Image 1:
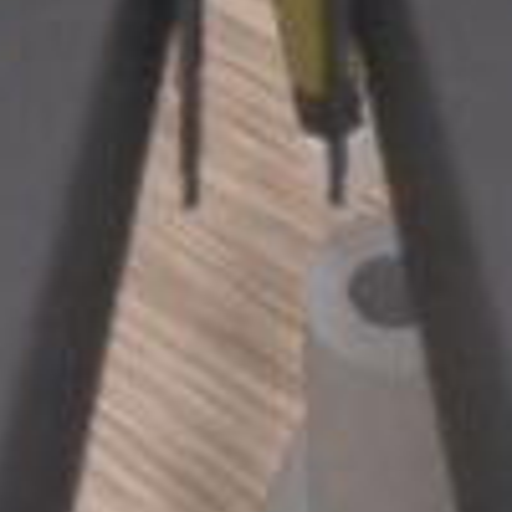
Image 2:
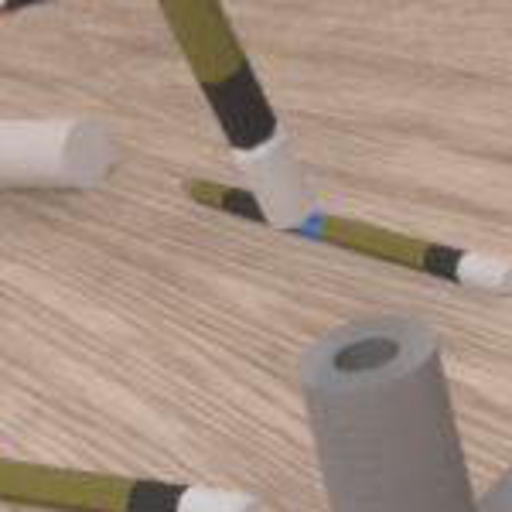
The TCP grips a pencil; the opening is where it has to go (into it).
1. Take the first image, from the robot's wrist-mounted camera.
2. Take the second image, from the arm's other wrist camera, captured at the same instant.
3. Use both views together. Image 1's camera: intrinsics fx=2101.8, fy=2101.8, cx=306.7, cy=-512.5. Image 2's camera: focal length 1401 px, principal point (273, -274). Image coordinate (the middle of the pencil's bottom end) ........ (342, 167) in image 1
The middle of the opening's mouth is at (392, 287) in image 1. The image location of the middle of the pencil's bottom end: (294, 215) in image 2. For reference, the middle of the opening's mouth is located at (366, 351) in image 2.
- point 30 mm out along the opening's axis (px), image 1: (394, 93)
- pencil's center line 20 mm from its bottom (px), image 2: (236, 98)
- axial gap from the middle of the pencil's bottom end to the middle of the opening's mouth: 20.2 mm
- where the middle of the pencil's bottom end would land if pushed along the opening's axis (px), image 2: (328, 356)
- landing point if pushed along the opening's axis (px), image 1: (343, 295)

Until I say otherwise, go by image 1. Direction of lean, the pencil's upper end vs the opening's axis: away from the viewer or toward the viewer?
toward

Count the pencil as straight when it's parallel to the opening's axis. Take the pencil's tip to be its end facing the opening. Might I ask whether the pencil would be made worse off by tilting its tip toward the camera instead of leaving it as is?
No

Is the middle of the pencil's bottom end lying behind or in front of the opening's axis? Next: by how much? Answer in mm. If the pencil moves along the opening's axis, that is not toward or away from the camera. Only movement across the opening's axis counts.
1.0 mm in front

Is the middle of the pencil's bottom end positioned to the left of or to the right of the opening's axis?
left

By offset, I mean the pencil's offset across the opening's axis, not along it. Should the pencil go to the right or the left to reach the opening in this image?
The right
